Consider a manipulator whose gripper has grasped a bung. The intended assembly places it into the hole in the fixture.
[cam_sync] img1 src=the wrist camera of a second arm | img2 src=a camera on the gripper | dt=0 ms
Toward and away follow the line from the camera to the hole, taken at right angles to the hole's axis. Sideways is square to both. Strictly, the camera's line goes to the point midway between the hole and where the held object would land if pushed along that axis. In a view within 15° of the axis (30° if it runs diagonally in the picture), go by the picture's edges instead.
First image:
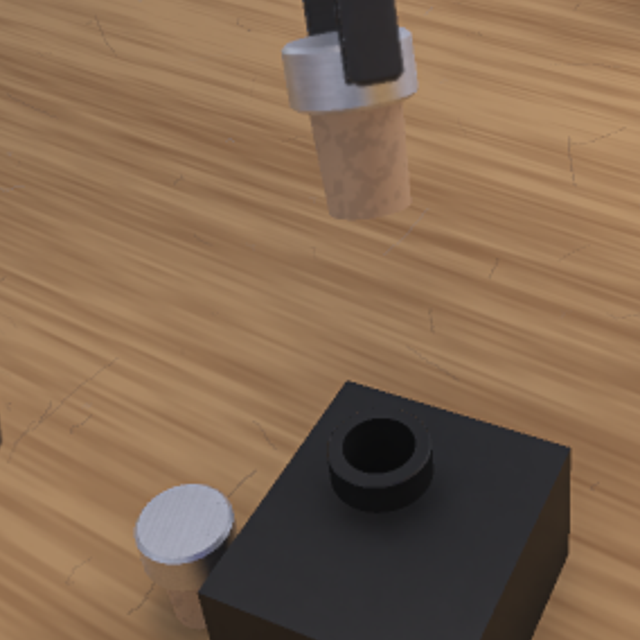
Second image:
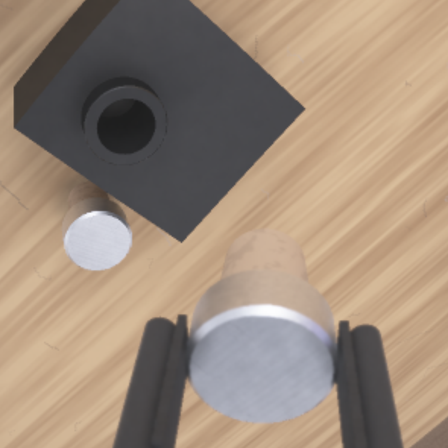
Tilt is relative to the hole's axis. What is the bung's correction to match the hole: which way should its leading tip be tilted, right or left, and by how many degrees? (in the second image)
Left, 18 degrees
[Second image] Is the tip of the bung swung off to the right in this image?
Yes.
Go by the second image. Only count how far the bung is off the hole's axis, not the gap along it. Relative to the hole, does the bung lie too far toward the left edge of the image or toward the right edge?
It lies too far toward the right edge.
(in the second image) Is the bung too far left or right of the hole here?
right
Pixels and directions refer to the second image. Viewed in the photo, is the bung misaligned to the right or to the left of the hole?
Right
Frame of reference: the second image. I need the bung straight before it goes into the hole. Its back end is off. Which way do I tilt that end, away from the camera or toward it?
Away from the camera.
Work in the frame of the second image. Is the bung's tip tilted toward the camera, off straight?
No.
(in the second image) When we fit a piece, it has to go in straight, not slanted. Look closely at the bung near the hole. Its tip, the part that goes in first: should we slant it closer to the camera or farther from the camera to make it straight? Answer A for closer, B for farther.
A
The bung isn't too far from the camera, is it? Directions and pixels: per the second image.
Yes, it is.
